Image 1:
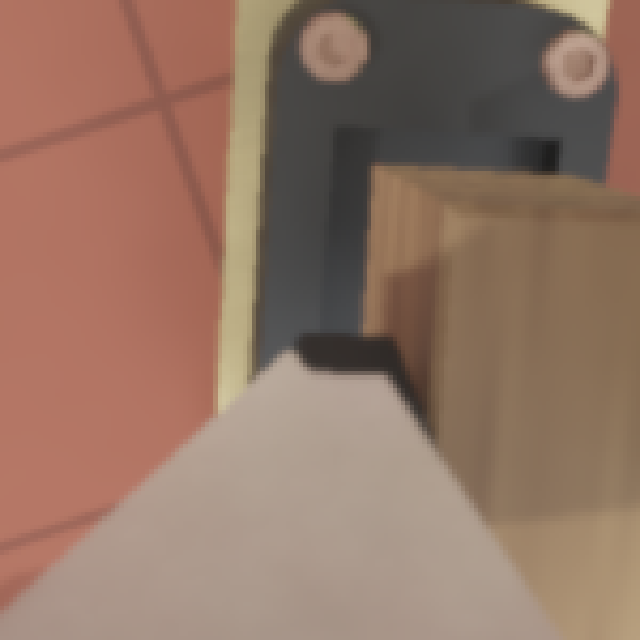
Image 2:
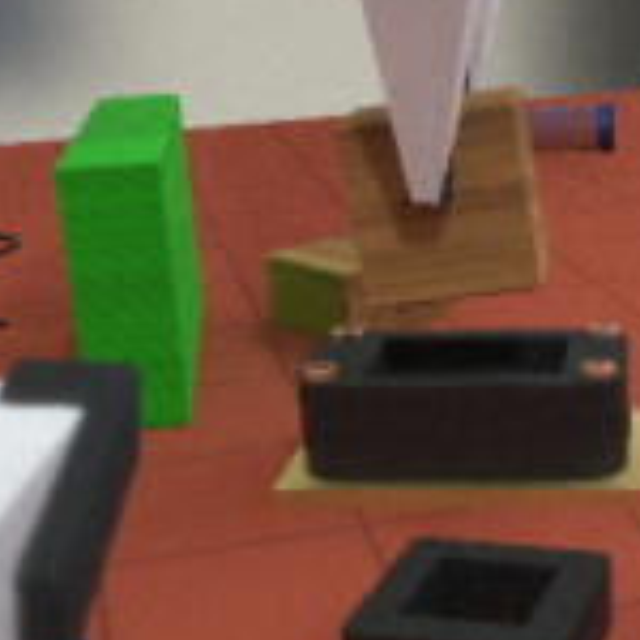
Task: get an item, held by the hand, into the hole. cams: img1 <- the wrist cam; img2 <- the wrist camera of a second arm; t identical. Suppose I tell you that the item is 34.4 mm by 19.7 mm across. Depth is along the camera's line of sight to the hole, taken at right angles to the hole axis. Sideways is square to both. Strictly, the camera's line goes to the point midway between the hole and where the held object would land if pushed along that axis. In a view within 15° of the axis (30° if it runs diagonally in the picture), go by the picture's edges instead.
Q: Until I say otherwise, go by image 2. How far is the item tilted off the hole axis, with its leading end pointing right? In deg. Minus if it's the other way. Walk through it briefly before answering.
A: Leading end at (461, 286)
10 mm back along its center line: (452, 238)
If it were straight, that would be at (458, 237)
The difference has a component of 5.8 px left
At about 5.04 px/mm, that's 5.8 / 5.04 = 1.2 mm
Its rear end leans asin(1.2 / 10) = 7° that way, so its leading end points right
So: 7
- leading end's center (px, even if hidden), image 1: (458, 340)
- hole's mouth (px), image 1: (431, 308)
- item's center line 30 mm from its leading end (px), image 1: (535, 418)
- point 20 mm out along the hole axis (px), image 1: (467, 369)
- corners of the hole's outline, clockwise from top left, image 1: (334, 125), (562, 138), (519, 473), (308, 468)
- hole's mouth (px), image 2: (469, 355)
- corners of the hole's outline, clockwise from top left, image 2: (385, 338), (570, 336), (562, 374), (362, 375)
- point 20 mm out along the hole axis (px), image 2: (464, 259)
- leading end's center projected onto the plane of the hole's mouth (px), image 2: (464, 355)
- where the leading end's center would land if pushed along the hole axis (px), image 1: (433, 299)

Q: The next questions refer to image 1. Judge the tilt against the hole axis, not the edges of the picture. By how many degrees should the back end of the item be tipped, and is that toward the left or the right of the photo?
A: 4°, toward the left.

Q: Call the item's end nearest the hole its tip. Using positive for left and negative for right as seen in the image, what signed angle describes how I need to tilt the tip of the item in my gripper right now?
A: -4°
